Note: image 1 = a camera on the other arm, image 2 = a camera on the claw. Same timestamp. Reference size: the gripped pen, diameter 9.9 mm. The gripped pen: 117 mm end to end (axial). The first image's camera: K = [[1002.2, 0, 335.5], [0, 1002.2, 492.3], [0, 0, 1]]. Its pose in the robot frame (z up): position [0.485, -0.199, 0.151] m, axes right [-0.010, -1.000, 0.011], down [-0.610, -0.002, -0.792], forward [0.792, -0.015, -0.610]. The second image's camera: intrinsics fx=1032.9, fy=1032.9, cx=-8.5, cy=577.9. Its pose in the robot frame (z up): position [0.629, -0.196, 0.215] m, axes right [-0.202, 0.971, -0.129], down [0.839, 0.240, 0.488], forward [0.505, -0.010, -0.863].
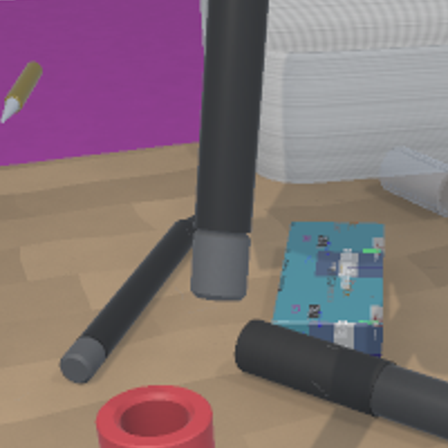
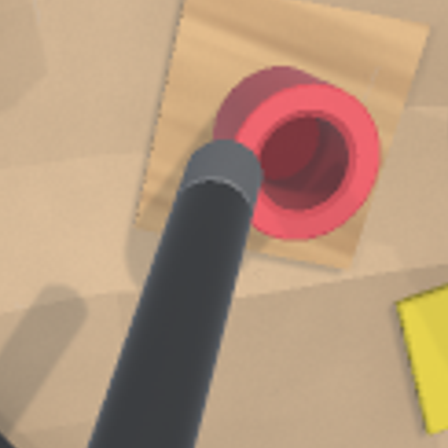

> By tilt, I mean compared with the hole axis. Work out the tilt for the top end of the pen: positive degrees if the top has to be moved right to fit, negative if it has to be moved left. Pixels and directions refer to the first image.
-9°
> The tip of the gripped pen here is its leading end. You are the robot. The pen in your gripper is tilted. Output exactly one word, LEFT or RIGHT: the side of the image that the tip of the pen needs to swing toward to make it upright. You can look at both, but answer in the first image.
RIGHT
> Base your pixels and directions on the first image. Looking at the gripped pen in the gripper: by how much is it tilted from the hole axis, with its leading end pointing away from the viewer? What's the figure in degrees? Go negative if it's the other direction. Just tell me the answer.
-19
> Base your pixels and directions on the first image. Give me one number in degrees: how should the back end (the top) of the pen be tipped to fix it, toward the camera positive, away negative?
+19°
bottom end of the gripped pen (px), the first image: (218, 298)
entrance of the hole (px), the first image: (154, 414)
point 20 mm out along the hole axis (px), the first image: (143, 319)
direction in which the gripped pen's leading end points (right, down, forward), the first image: [-0.10, 0.95, 0.29]
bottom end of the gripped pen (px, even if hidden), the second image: (223, 173)
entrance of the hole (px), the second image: (303, 165)
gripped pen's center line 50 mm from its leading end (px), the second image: (151, 413)
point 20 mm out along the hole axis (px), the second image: (323, 187)
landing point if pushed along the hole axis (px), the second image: (213, 149)
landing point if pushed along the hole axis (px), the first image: (225, 412)
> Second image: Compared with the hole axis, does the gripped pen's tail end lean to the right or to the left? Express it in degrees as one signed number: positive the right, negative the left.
-10
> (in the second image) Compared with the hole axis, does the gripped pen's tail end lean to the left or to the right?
left
